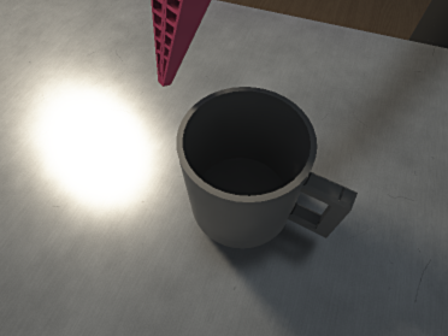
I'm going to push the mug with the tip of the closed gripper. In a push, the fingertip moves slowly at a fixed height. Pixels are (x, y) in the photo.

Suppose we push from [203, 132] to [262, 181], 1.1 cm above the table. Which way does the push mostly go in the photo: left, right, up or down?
right

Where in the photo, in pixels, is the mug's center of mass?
[250, 181]

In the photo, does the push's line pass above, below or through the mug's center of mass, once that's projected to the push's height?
Above it

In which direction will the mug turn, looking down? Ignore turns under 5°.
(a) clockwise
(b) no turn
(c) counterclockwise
a
